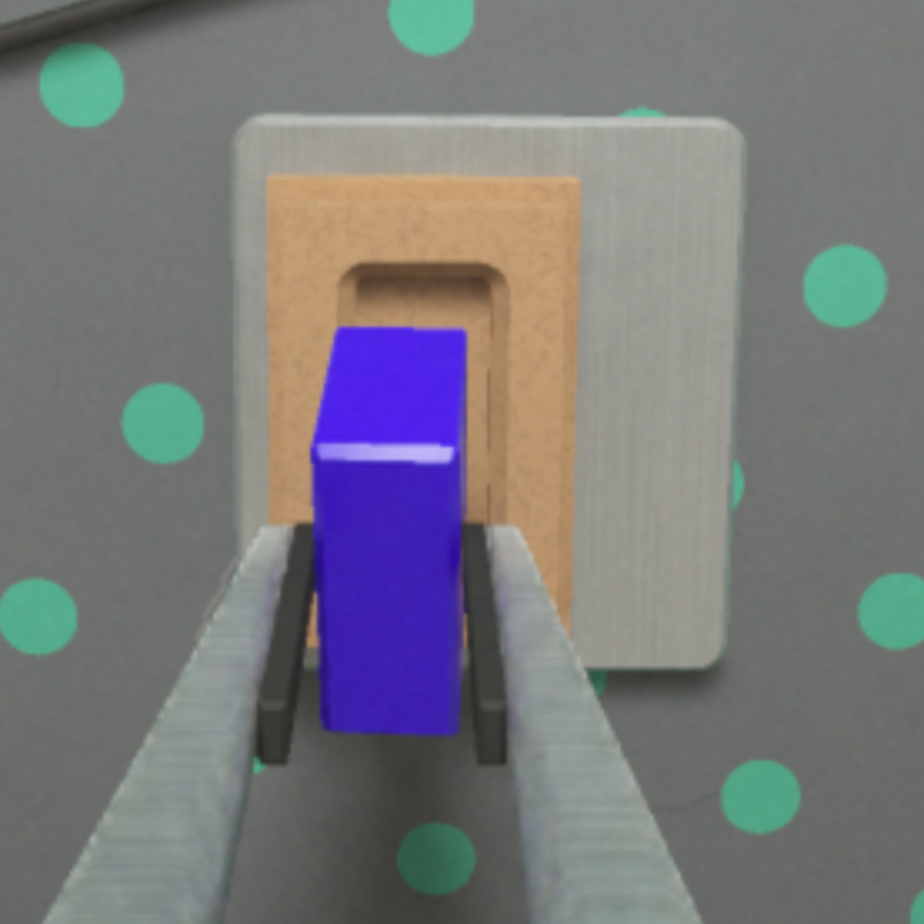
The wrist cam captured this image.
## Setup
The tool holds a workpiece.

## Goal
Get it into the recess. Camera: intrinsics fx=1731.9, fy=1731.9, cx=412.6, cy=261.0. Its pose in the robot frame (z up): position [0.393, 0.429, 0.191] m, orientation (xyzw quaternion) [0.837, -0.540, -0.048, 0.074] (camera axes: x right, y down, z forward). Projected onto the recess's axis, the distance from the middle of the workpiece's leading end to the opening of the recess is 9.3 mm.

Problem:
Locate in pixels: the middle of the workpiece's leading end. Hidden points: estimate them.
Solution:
[403, 461]

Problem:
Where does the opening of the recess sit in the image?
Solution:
[422, 432]

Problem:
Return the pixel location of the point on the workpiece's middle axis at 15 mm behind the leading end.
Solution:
[393, 548]

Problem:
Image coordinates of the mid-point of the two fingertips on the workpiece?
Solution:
[389, 545]

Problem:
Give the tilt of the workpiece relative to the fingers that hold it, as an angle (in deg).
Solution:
16.1°

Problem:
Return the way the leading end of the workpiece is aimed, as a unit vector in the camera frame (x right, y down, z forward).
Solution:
[0.06, -0.43, 0.90]

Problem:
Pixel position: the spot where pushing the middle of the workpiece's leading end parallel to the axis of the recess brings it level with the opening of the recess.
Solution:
[403, 435]

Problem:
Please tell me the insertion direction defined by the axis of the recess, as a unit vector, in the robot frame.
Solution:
[0.00, 0.00, -1.00]

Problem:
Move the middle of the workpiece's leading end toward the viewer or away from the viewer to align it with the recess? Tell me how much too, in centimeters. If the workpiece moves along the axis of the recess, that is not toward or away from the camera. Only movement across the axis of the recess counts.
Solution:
Toward, 0.03 cm

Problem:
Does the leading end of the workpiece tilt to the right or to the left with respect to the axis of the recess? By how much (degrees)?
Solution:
Right, 3.3°

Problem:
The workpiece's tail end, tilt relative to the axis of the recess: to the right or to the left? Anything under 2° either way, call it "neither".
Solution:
Left

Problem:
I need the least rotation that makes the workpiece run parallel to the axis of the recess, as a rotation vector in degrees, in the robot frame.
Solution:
[-3, 15, 0]

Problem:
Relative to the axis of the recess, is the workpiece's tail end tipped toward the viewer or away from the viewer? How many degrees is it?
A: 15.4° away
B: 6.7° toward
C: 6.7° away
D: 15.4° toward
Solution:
A

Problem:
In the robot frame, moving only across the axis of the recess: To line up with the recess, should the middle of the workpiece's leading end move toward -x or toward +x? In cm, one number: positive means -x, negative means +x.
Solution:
-0.11

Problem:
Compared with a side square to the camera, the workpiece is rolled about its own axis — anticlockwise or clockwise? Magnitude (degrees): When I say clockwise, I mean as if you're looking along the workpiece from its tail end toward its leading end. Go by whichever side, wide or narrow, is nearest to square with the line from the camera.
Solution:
Anticlockwise, 6.2°
